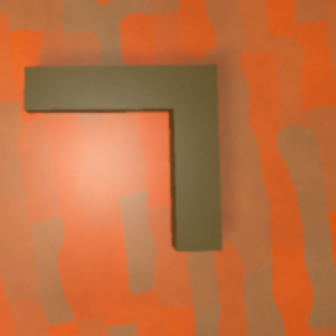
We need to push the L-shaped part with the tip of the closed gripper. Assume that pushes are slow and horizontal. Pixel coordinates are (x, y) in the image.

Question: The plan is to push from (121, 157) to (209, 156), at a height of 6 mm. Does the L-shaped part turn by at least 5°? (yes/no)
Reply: yes
